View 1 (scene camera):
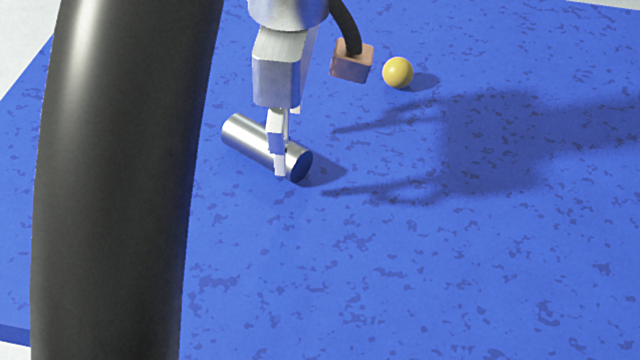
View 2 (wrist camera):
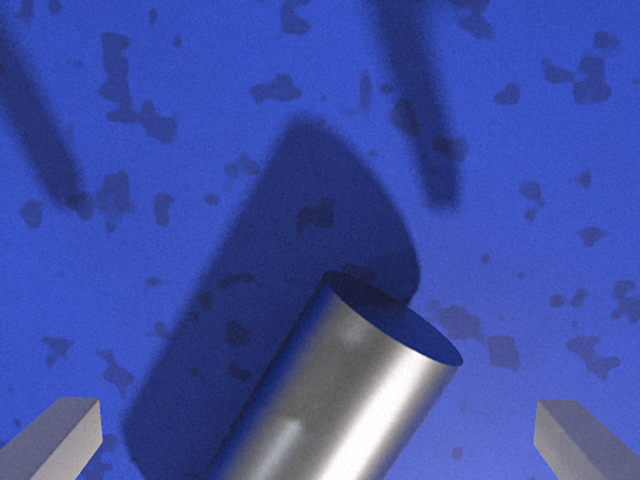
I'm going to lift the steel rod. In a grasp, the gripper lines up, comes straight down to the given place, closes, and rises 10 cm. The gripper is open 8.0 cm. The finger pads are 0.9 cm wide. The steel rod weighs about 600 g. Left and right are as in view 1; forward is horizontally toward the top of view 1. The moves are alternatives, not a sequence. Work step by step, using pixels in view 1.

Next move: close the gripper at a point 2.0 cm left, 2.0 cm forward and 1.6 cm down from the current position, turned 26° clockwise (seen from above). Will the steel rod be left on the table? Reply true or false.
Open fingertips: (242, 161) and (292, 116)
Their height above the table: 1.8 cm
Way in: clear.
The fingers overlap it by 1.6 cm from their tips.
Width at the pads: 3.4 cm
Once gripped, the pads press on it about 5° from head-on.
Weight: about 600 g
Center of mass: (266, 147), 0.6 cm horizontally from the middle of where it's gripped
The pads can hold that.
Answer: false

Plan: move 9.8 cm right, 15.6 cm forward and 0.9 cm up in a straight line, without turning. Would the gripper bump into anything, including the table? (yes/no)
Path of the gripper's tip: (288, 140) to (386, 38)
Height above the table: 3.4 cm to 4.3 cm
Nothing is in the way.
Answer: no

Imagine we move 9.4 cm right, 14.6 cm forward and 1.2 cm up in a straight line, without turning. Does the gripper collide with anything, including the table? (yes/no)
Path of the gripper's tip: (288, 140) to (382, 41)
Height above the table: 3.4 cm to 4.6 cm
Nothing is in the way.
Answer: no
